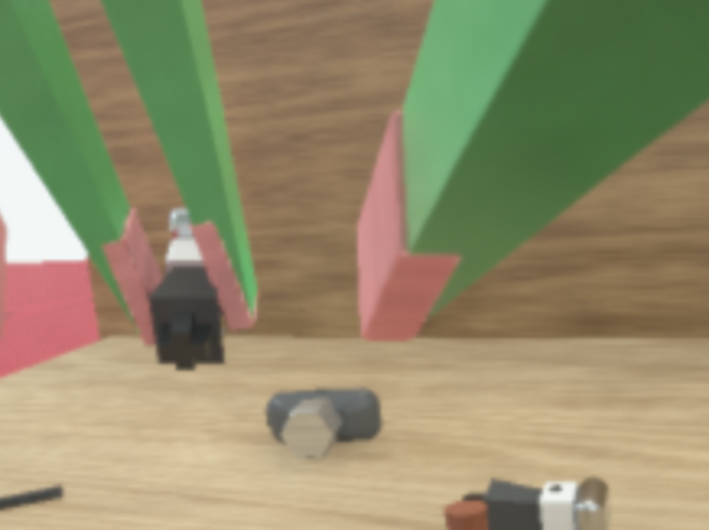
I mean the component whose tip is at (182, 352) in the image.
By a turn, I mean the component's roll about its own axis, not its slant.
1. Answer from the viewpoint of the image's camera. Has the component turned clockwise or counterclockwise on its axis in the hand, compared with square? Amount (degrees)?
clockwise, 12 deg
